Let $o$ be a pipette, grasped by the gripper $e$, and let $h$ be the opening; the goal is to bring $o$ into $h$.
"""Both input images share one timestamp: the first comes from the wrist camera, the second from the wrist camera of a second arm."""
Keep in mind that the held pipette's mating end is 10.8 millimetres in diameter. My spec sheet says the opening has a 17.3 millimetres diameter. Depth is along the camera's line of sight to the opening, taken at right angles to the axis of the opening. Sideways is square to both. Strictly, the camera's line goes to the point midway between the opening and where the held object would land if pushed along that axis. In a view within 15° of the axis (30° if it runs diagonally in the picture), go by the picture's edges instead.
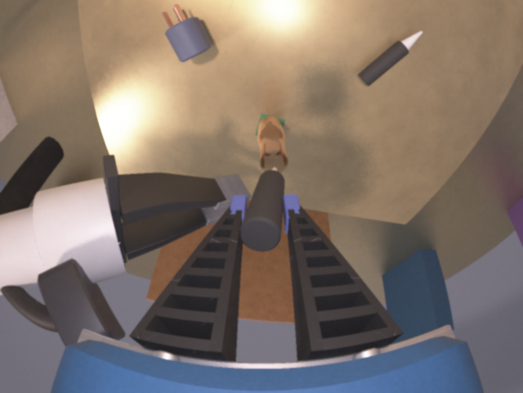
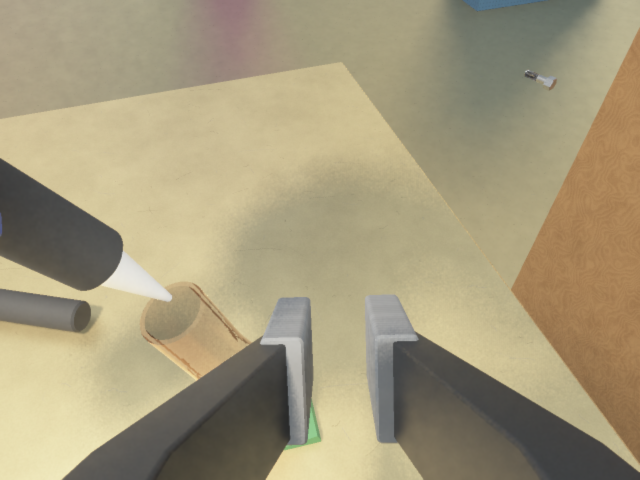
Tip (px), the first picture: (274, 168)
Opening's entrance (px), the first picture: (274, 162)
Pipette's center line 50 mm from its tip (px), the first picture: (268, 199)
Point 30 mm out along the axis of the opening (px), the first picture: (276, 184)
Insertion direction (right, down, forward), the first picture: [0.00, -0.56, 0.83]
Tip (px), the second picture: (168, 298)
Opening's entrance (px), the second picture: (172, 311)
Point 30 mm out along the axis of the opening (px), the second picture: (107, 249)
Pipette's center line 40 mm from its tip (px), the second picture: (47, 233)
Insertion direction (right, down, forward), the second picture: [0.27, 0.60, 0.75]
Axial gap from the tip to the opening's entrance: 5 mm
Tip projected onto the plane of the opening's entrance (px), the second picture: (178, 307)
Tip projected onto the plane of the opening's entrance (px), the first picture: (274, 165)
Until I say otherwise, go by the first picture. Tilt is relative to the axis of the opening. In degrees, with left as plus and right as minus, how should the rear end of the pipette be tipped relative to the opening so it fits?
-6°
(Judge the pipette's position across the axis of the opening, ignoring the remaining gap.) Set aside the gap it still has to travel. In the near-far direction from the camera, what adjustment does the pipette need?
Move it nearer the camera.
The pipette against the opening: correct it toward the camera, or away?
toward the camera
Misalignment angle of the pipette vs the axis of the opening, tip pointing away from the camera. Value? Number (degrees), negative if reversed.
+10
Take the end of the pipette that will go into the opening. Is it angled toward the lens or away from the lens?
Away from the lens
